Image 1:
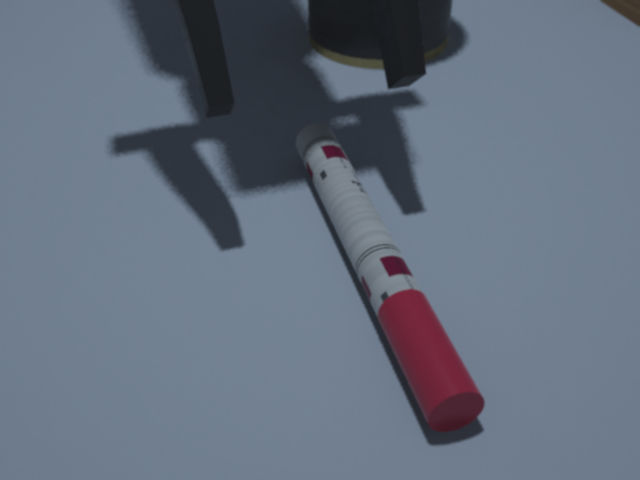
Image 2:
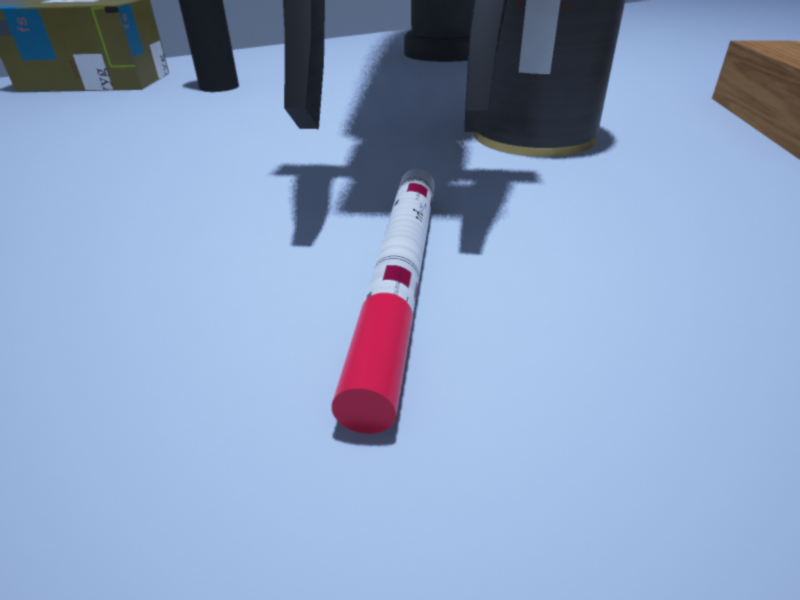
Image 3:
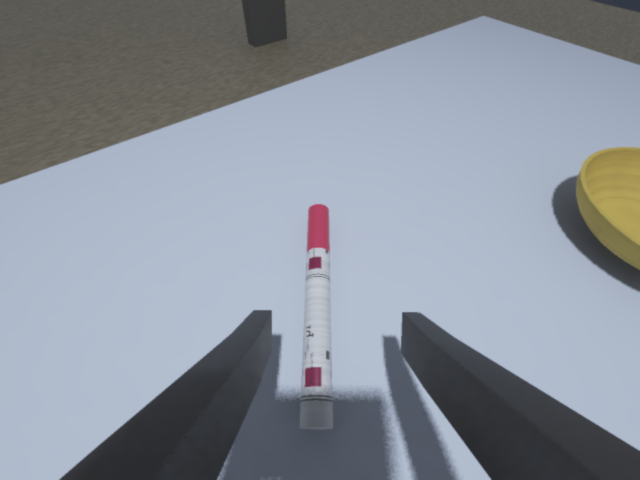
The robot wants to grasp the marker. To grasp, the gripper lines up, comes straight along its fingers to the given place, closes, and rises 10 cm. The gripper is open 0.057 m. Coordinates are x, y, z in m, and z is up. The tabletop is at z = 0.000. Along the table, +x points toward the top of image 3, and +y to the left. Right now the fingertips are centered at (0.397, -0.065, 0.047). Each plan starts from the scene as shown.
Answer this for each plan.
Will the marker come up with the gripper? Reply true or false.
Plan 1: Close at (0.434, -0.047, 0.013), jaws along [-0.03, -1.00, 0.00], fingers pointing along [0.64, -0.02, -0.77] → true
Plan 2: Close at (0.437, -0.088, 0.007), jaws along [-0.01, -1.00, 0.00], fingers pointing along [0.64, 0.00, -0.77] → false
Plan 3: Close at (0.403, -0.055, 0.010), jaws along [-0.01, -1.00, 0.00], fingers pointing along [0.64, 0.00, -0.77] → true
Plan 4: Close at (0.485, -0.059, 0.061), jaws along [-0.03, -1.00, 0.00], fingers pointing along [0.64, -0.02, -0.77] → false
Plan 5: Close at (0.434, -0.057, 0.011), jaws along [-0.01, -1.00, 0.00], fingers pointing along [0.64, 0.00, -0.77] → true
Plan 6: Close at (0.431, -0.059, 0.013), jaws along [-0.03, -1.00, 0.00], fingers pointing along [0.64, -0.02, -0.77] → true
